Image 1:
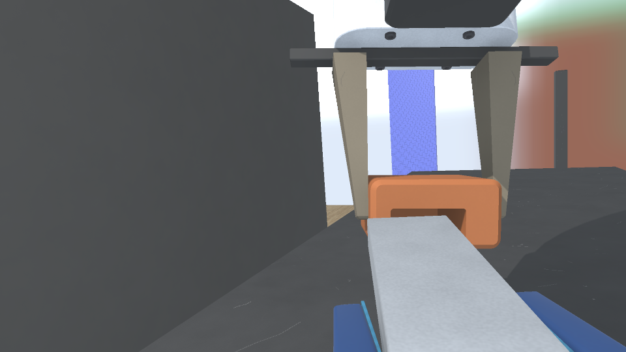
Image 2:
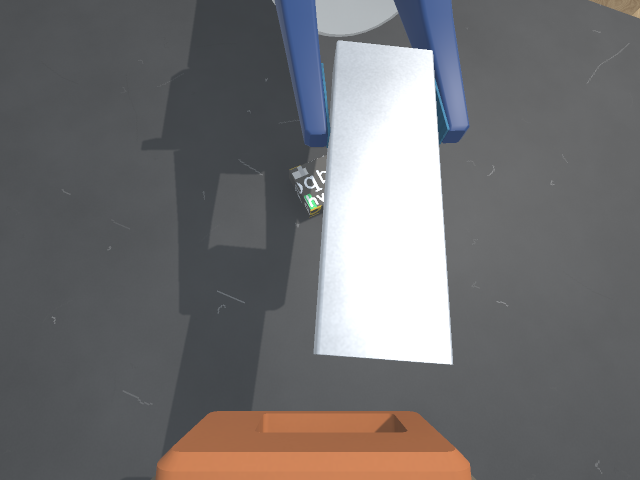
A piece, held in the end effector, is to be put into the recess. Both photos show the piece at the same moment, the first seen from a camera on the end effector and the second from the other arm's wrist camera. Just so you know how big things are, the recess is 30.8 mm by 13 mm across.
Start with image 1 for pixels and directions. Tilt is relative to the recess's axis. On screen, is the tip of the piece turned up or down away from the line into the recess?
up
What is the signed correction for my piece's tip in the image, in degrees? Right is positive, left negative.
-4°
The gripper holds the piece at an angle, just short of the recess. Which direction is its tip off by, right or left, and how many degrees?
Right, 4 degrees
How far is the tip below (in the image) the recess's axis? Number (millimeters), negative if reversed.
1
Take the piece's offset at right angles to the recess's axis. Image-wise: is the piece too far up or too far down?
Too far down
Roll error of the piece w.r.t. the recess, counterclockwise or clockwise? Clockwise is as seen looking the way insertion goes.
Counterclockwise
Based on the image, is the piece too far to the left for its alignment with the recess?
Yes
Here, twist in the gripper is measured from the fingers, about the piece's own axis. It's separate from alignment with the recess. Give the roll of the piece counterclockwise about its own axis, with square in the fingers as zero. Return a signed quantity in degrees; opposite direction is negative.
1
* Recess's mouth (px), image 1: x=428, y=224
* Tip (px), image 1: x=407, y=232
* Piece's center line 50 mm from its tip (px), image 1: x=434, y=290
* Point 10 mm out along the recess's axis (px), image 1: x=435, y=228
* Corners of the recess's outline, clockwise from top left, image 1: x=390, y=208, x=466, y=208, x=465, y=239, x=390, y=239
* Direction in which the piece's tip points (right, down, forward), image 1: [0.09, -0.17, 0.98]
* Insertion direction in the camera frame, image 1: [0.02, -0.06, 1.00]
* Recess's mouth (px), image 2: x=329, y=422
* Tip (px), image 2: x=379, y=359
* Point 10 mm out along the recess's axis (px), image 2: x=329, y=373
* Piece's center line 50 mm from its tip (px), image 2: x=380, y=169
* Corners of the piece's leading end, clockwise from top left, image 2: x=313, y=354, x=316, y=354, x=454, y=364, x=432, y=363
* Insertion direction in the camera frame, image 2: [0.00, 0.97, -0.22]
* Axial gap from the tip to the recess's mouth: 13 mm
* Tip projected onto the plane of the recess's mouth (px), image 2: x=381, y=421
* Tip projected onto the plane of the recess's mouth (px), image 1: x=400, y=226
